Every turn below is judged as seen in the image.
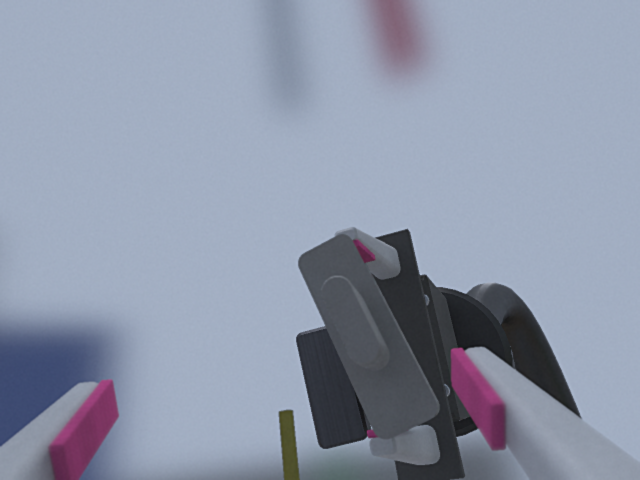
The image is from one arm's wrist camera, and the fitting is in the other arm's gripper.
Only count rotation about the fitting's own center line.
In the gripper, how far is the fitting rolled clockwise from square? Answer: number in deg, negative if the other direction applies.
-16
